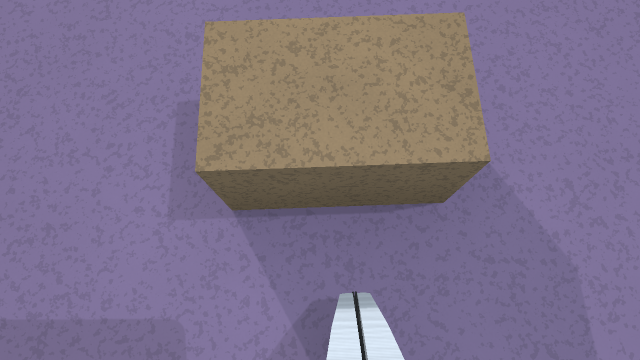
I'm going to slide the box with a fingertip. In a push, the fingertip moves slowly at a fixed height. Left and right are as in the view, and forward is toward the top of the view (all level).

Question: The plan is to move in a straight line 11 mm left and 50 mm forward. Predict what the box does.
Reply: It slides, and turns clockwise by about 10° (seen from above).

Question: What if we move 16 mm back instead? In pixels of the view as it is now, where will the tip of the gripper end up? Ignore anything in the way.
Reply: (355, 352)

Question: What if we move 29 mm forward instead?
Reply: (352, 216)

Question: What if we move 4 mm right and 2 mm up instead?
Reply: (365, 300)
